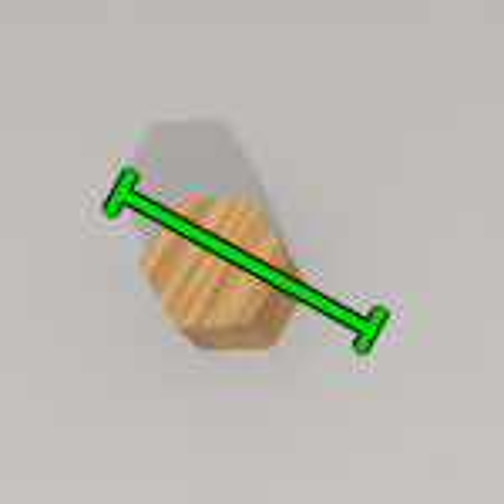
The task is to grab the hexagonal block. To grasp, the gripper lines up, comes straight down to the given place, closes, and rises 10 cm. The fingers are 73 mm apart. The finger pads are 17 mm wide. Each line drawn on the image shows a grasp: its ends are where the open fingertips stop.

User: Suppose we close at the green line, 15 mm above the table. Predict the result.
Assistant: It's held firmly, and lifts cleanly.
